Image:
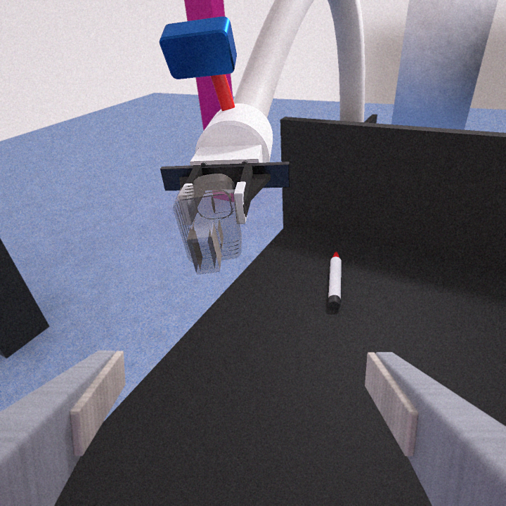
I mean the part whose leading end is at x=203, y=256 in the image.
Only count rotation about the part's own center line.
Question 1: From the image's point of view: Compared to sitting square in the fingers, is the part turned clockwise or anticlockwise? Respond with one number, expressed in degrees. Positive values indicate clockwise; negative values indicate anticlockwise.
-5
